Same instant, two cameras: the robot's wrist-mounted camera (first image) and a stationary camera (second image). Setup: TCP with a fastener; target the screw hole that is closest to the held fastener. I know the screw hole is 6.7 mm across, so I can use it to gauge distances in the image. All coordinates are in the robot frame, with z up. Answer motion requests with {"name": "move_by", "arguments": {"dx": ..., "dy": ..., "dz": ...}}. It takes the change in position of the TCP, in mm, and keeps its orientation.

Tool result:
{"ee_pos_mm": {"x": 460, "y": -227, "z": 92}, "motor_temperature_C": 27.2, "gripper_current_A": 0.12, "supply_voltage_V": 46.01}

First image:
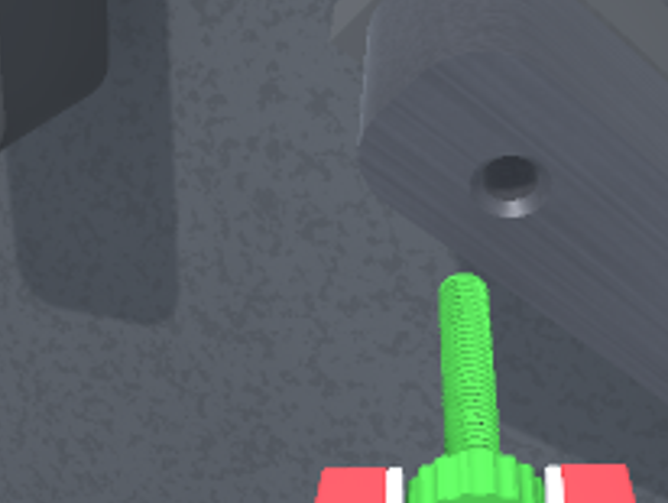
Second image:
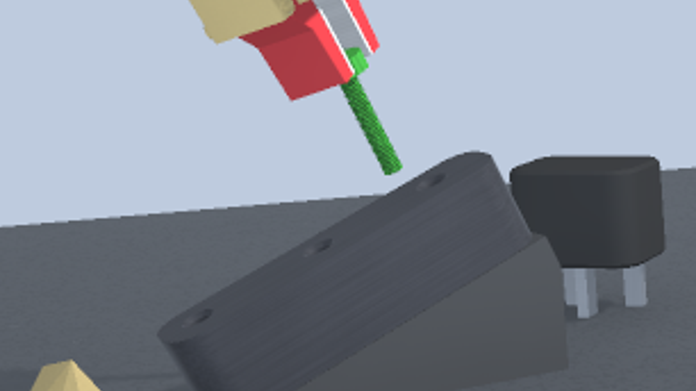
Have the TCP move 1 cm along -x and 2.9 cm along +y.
{"name": "move_by", "arguments": {"dx": -10, "dy": 29, "dz": 0}}
